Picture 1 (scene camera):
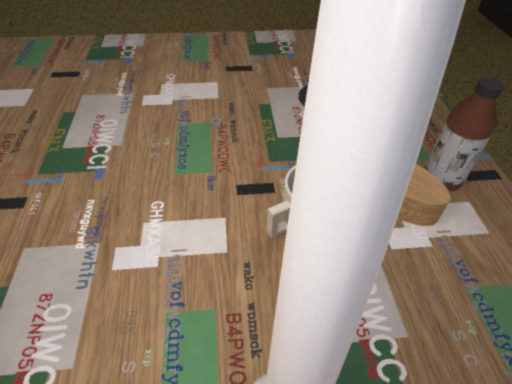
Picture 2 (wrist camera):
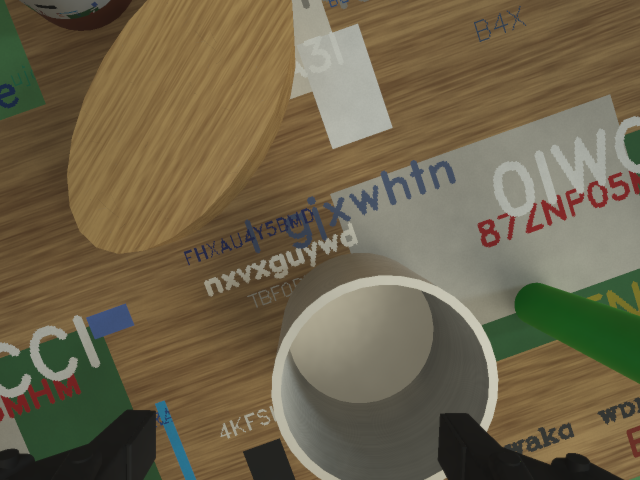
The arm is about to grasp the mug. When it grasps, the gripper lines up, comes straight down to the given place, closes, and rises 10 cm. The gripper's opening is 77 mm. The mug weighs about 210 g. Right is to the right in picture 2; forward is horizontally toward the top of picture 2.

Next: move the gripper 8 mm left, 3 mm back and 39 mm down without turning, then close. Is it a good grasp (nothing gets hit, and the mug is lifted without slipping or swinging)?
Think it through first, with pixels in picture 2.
Open fingertips: [169, 387] and [384, 390]
Their height above the table: 84 mm
Way in: clear.
Between the pads: nothing. They close 6 mm short of it.
Answer: No.

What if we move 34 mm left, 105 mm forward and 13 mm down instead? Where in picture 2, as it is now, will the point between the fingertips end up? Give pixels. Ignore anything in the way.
[175, 53]

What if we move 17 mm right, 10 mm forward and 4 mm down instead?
[361, 392]

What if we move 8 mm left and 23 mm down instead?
[274, 399]

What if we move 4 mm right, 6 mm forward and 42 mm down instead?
[310, 361]

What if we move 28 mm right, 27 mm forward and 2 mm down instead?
[399, 336]

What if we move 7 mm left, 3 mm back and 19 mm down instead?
[277, 415]

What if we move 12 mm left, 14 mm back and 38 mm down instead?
[266, 419]
